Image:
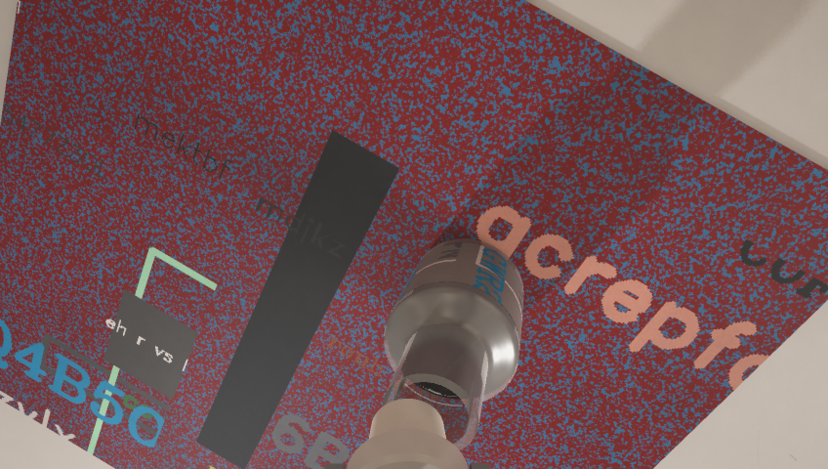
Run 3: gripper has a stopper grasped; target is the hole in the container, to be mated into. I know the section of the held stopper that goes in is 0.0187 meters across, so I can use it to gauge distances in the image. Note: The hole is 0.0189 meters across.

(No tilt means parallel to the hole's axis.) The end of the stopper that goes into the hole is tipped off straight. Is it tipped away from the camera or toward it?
away
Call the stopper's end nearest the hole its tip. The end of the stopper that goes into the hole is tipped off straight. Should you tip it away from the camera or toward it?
toward
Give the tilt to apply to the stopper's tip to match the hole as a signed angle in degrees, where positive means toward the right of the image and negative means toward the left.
+12.8°
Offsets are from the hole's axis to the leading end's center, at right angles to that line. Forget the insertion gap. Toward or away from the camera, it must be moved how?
Toward the camera
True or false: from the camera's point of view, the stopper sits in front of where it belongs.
False
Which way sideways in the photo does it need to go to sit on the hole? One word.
right
